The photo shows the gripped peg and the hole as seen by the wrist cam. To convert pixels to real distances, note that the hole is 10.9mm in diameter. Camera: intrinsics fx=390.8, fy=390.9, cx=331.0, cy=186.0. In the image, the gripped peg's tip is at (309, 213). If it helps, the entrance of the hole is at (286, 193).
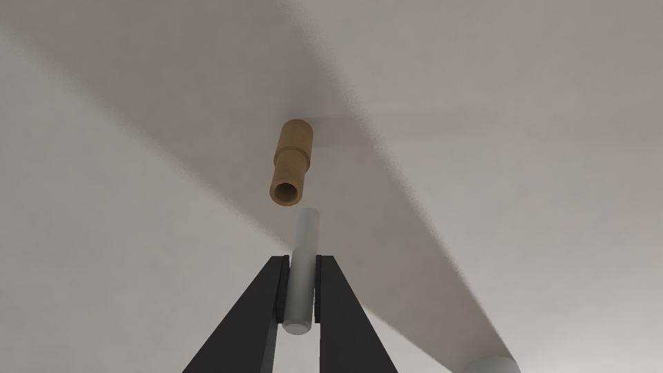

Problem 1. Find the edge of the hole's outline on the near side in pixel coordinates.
(287, 183)
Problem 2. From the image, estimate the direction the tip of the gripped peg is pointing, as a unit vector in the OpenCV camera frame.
[0.04, -0.67, 0.74]
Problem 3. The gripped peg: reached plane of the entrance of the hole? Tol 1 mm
No
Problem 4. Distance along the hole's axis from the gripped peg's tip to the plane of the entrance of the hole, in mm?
8.8 mm
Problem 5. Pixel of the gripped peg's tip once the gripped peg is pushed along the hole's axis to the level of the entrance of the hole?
(310, 202)
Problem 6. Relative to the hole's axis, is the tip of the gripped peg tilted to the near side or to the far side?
Near side
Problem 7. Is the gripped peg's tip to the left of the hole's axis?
No
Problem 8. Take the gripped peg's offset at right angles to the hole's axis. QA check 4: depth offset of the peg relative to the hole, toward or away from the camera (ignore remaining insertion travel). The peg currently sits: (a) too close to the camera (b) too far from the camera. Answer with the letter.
b
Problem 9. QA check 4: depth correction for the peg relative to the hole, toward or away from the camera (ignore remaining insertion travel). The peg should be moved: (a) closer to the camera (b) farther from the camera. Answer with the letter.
a
